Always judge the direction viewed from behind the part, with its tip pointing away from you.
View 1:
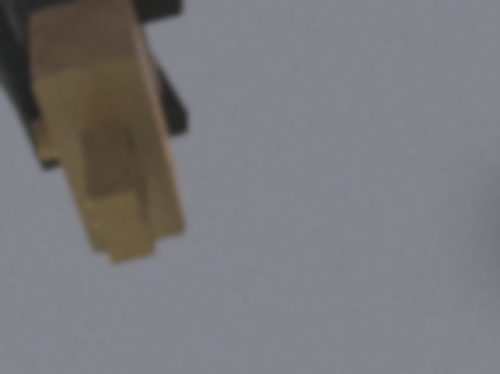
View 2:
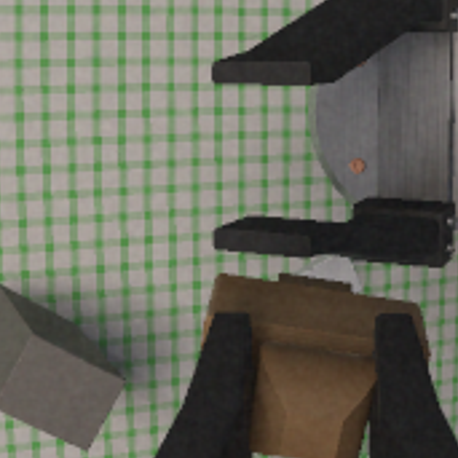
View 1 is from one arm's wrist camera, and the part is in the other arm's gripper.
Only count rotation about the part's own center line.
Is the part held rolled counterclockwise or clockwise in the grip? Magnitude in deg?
Clockwise, 9°

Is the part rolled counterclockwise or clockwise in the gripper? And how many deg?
Clockwise, 9°
